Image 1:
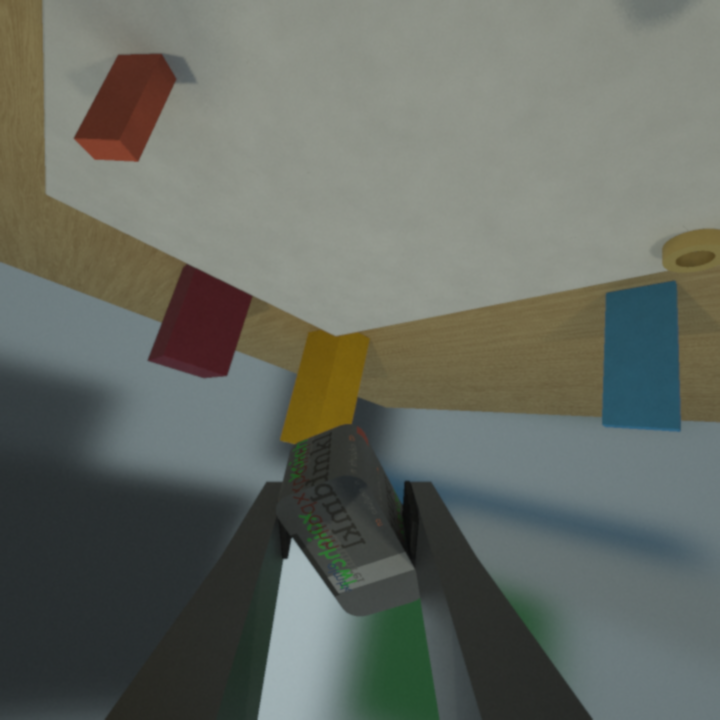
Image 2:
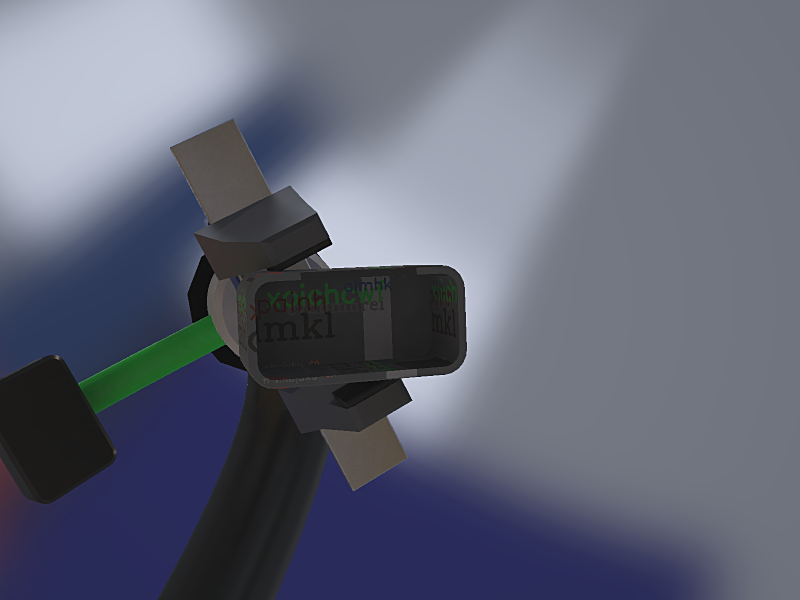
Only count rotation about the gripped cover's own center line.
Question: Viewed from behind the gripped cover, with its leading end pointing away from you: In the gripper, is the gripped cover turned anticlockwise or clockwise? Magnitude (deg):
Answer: anticlockwise, 25 degrees

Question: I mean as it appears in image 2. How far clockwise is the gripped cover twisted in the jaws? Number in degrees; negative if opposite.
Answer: 25
